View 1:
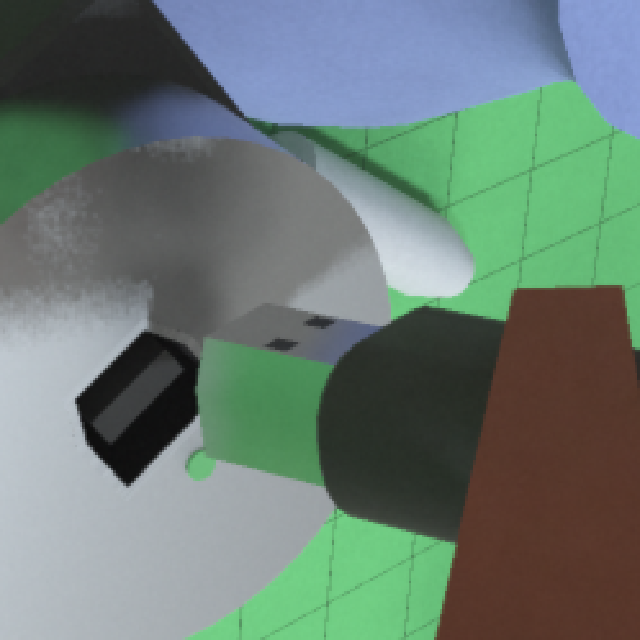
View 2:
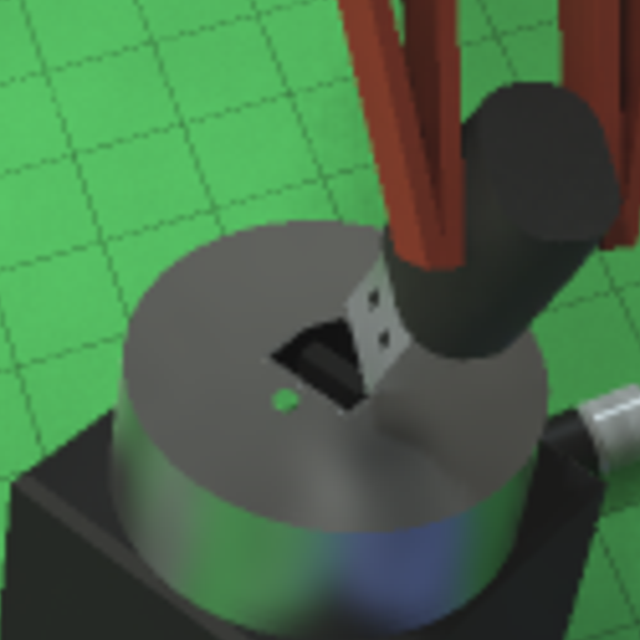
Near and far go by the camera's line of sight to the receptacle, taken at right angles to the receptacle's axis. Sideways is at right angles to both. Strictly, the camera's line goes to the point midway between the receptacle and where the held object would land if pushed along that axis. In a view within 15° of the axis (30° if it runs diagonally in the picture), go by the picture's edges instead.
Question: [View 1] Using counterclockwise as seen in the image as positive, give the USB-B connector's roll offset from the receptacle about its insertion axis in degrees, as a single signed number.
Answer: -33
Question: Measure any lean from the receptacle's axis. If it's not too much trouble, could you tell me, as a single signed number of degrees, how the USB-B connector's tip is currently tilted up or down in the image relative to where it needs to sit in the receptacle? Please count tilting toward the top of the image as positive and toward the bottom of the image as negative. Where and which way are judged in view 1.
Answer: -20°
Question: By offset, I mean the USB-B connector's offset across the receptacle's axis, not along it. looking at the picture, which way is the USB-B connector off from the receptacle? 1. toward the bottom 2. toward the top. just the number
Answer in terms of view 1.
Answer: 2
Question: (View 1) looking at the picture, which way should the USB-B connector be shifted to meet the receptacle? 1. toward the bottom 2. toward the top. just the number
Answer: 1
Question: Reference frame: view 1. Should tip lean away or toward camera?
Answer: away
